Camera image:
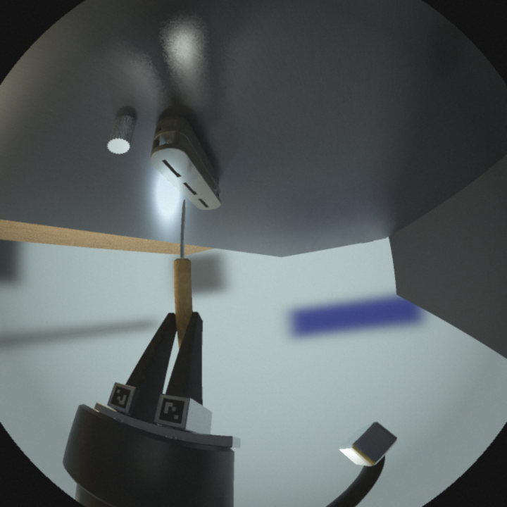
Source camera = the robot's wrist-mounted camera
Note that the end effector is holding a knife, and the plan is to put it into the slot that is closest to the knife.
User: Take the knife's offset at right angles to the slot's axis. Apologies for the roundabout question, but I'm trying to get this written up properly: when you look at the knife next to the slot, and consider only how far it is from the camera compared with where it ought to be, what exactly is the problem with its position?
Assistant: It's too close to the camera
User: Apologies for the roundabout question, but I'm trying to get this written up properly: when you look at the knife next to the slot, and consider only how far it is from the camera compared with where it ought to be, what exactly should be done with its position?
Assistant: Move it farther from the camera
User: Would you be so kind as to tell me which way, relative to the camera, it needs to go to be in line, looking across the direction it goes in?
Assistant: Away from the camera
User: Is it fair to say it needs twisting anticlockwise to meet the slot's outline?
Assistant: Yes
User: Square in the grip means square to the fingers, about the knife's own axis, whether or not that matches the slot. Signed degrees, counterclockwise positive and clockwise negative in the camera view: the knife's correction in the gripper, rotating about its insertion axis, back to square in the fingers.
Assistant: 24°
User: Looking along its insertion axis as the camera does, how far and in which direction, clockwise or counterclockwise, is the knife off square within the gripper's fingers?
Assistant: It's 24° clockwise off square in the fingers.
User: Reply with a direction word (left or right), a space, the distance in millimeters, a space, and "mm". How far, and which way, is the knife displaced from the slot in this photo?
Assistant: left 5.5 mm
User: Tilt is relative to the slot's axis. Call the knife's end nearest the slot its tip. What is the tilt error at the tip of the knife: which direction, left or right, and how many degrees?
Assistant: Right, 5°
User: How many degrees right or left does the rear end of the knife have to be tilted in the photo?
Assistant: 5° right.
